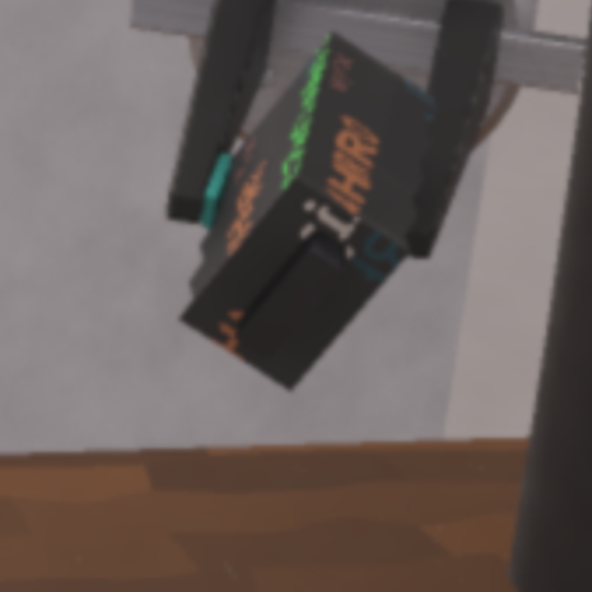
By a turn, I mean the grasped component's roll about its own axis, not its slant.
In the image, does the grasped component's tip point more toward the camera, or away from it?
Toward
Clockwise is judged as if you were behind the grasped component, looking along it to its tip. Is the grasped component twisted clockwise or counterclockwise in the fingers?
Counterclockwise
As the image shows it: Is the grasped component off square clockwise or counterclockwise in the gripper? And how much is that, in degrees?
Clockwise, 28°
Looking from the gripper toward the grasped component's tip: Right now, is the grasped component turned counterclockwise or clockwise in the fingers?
Counterclockwise
